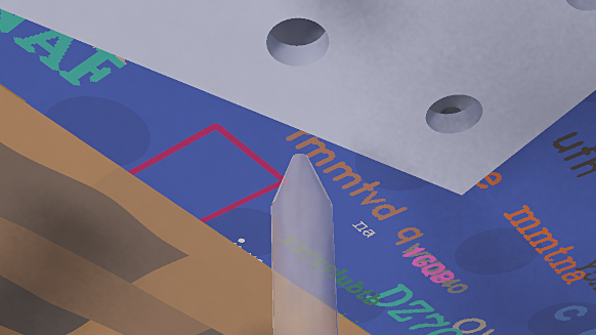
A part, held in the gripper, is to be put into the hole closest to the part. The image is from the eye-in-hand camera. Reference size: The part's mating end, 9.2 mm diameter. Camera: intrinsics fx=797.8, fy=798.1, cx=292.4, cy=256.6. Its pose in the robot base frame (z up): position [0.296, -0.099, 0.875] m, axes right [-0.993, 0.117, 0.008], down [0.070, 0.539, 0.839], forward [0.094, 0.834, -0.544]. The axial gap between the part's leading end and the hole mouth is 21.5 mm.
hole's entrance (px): (297, 42)
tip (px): (300, 156)
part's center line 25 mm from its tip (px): (305, 314)
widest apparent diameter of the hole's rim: 63 px
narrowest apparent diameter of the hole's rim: 48 px
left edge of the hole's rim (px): (266, 43)
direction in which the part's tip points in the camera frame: [-0.03, -0.94, 0.34]
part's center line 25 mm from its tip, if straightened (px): (302, 298)
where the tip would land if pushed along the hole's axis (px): (298, 57)
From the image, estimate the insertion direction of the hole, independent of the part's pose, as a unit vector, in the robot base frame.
[0.00, 0.00, -1.00]
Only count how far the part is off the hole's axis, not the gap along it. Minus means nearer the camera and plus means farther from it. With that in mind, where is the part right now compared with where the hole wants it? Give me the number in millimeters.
+3 mm
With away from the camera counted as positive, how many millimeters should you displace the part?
-3 mm
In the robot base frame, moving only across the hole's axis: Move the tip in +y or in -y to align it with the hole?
-y
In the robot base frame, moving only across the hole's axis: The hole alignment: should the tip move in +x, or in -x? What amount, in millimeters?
0 mm
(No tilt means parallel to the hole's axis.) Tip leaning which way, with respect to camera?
Toward the camera.
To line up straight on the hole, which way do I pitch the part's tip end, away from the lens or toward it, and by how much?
Away from the lens, 13°
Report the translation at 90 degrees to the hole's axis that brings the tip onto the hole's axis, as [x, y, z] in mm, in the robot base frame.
[-0.2, -3.3, 0.0]
